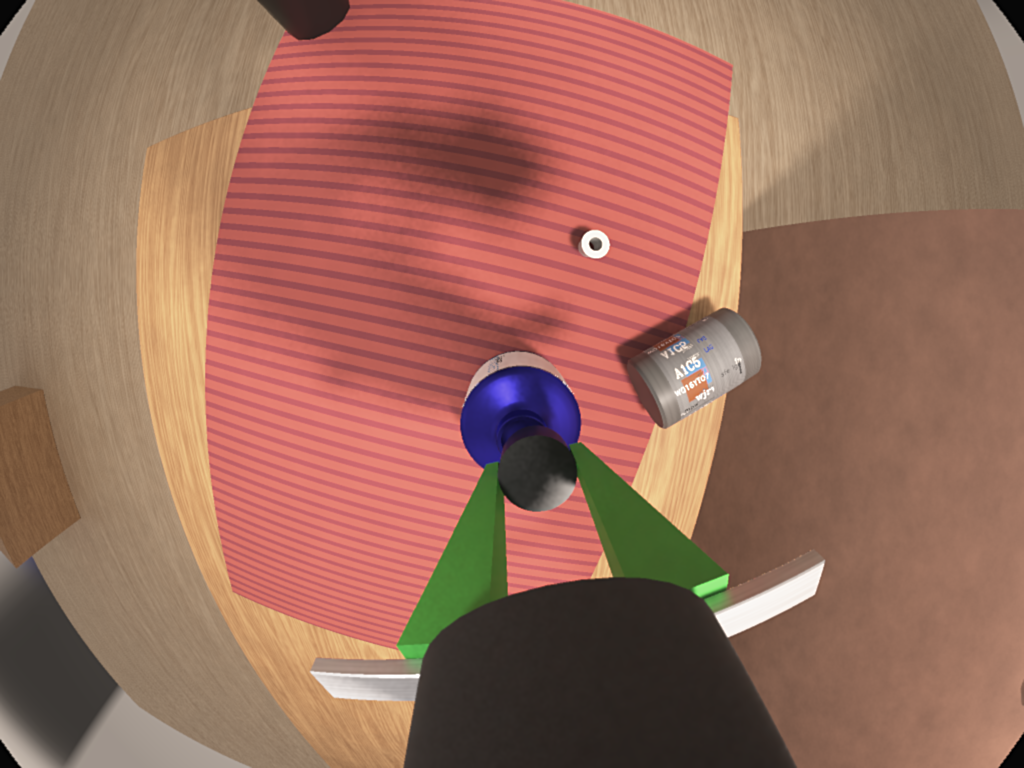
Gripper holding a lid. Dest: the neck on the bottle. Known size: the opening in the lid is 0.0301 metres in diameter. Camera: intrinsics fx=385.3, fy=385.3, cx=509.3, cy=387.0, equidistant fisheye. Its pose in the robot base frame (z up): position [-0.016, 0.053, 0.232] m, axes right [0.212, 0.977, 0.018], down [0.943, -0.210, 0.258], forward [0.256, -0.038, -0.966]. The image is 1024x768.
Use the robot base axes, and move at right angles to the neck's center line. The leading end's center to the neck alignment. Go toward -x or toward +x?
-x
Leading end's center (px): (535, 459)
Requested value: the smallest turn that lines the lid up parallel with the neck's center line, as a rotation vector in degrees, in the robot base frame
[0, 12, 0]
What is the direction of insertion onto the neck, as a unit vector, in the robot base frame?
[0.00, 0.00, -1.00]
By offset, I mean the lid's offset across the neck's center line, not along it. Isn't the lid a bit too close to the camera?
No
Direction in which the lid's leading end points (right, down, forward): [0.03, -0.05, 1.00]
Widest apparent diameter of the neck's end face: 51 px
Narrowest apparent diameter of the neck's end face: 47 px
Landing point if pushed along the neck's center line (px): (532, 442)
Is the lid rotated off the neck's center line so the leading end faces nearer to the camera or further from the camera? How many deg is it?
Further, 12.4°
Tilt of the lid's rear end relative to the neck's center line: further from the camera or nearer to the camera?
Nearer
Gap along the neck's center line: 21.2 mm
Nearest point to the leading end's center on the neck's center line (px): (525, 457)
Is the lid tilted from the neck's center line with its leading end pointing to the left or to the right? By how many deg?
Right, 0.9°
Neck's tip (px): (522, 440)
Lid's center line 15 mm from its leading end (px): (536, 466)
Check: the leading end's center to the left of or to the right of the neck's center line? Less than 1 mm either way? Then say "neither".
Right
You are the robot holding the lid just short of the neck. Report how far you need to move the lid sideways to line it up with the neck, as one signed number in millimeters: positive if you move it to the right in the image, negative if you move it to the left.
-4.9 mm
